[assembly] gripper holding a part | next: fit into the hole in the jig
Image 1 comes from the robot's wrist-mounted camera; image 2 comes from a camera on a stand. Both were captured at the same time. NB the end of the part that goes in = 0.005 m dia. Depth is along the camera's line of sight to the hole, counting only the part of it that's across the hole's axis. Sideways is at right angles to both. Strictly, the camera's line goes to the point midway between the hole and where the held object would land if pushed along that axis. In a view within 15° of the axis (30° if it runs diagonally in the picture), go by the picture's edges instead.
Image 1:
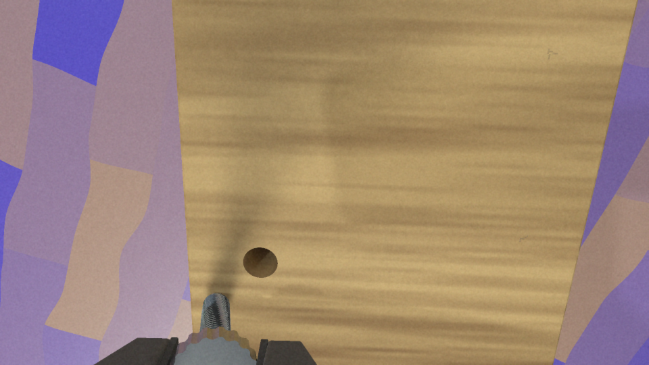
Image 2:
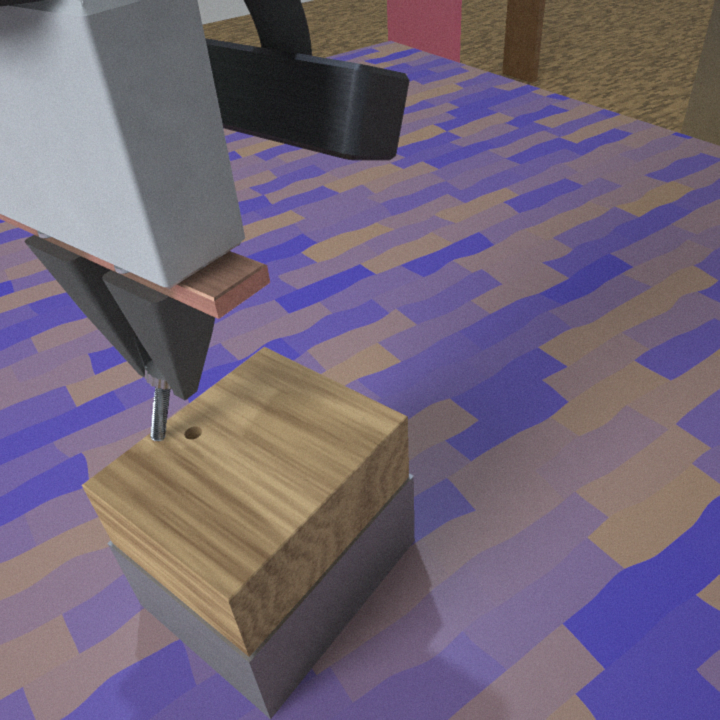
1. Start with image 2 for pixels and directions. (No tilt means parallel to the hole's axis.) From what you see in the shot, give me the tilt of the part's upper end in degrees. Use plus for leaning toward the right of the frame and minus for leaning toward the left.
18.6°

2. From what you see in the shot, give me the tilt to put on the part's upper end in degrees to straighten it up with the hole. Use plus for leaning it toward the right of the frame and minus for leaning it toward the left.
-18.6°

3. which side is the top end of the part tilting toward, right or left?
right

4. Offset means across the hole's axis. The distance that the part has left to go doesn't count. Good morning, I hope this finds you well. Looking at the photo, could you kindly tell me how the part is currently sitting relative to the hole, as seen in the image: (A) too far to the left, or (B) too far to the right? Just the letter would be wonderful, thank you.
A

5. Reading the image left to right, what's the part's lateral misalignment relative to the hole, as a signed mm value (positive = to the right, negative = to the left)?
-11.5 mm
